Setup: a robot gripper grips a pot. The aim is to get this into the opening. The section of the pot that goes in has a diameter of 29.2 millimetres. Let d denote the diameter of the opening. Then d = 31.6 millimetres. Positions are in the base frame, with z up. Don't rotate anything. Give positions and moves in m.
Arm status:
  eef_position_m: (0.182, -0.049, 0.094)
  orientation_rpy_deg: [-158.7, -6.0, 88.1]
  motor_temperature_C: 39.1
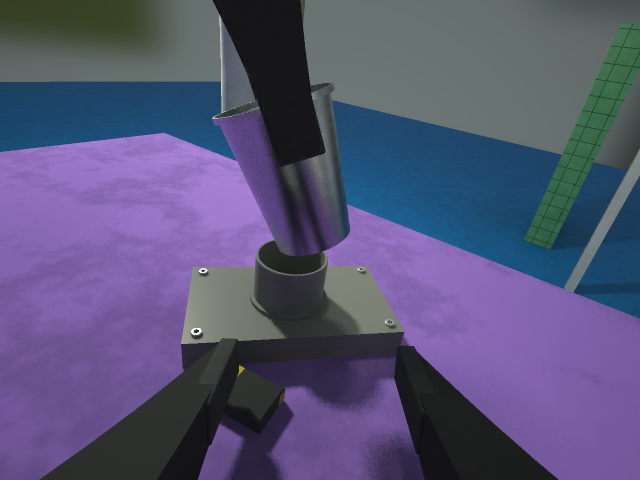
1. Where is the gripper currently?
(0.182, -0.049, 0.094)
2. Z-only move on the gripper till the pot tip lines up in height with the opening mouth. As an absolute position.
(0.182, -0.049, 0.072)
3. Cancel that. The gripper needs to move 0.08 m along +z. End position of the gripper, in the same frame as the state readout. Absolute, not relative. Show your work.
Now at (0.182, -0.049, 0.094)
Move by (0.000, 0.000, 0.080)
x: 0.182 + 0.000 = 0.182
y: -0.049 + 0.000 = -0.049
z: 0.094 + 0.080 = 0.174
Answer: (0.182, -0.049, 0.174)
